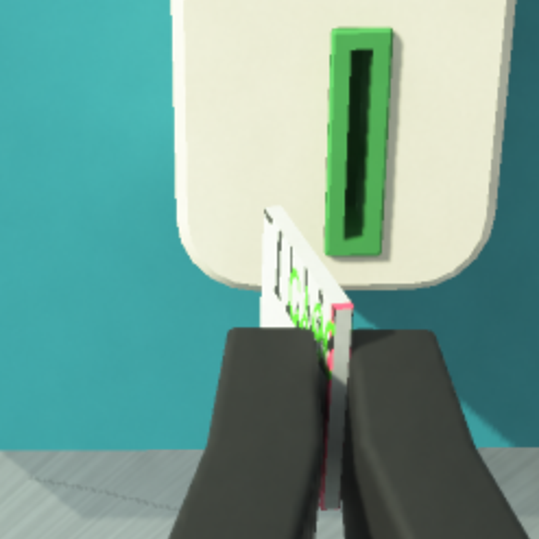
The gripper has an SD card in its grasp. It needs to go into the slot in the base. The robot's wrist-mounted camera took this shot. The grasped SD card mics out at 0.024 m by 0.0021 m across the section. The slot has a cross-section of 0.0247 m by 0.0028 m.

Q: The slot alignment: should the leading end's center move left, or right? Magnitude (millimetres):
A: right, 14.0 mm
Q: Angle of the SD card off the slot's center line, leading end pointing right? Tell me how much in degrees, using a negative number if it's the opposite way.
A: -11
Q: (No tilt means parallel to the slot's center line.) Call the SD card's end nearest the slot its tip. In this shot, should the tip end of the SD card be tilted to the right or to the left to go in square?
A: It should be tilted to the right.
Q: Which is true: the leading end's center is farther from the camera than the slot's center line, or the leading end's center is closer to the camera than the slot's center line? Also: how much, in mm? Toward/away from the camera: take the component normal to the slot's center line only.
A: farther, 13.6 mm
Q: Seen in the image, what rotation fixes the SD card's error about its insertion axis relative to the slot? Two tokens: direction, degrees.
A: anticlockwise 2
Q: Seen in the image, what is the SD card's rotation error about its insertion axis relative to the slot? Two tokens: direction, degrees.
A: clockwise 2
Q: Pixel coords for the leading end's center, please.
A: (269, 298)
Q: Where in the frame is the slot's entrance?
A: (357, 148)
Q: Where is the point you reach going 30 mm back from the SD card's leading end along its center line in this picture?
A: (332, 404)
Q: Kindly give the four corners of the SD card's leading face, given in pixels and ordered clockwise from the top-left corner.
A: (264, 206), (280, 205), (273, 383), (257, 384)
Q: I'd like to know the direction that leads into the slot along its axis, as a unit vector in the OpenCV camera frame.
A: [0.03, -0.49, 0.87]
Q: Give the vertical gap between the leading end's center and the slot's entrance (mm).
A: 10.1 mm
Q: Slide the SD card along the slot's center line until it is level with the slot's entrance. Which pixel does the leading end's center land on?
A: (266, 267)
